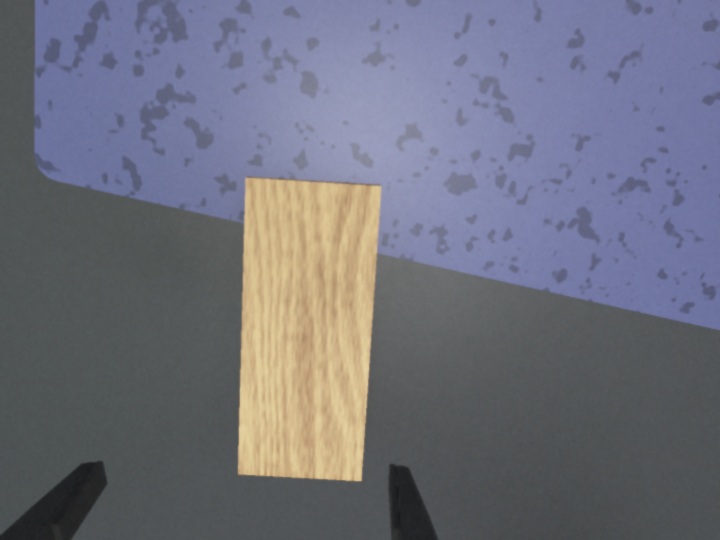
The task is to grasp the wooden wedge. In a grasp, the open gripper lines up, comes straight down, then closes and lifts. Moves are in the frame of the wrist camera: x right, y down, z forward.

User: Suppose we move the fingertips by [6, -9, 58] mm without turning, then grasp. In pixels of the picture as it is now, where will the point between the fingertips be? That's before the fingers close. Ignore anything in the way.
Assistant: [298, 388]

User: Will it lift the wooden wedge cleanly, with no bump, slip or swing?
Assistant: No

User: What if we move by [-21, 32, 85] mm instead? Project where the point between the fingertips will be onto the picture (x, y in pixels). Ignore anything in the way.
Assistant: [242, 467]

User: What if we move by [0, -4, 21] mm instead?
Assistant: [262, 431]

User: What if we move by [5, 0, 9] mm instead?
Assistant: [272, 460]

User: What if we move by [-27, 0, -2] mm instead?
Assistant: [139, 476]

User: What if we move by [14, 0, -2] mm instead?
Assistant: [299, 476]

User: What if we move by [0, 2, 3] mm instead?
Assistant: [249, 476]

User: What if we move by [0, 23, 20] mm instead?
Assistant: [261, 520]
